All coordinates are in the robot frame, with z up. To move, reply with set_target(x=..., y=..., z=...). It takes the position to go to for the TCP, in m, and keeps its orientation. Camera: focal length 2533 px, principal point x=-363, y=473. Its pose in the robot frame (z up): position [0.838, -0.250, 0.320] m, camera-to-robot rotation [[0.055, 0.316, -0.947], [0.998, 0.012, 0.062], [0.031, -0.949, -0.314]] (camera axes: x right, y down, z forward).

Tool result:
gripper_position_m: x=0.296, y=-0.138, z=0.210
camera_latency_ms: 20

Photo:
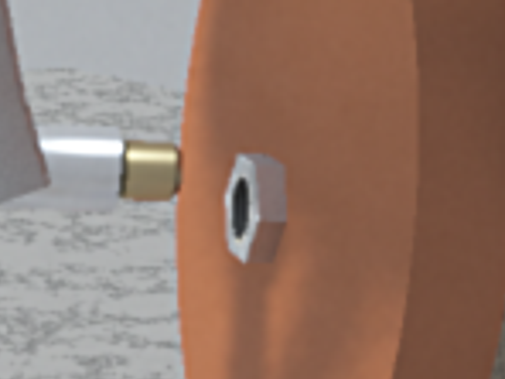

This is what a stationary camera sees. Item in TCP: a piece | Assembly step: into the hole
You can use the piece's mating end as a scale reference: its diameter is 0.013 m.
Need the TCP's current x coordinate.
0.296 m
